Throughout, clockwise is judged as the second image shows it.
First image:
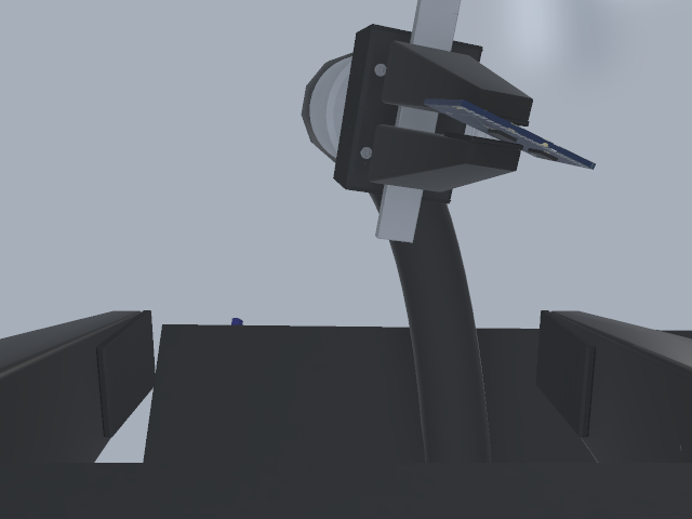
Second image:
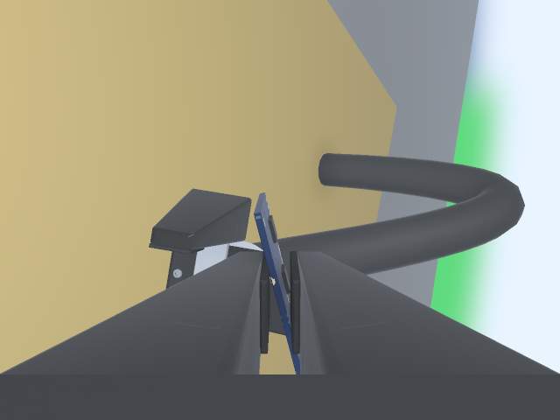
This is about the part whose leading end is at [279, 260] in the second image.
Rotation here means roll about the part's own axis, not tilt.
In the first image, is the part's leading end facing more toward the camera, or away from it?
toward
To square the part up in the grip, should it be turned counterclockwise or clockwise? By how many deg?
14° clockwise
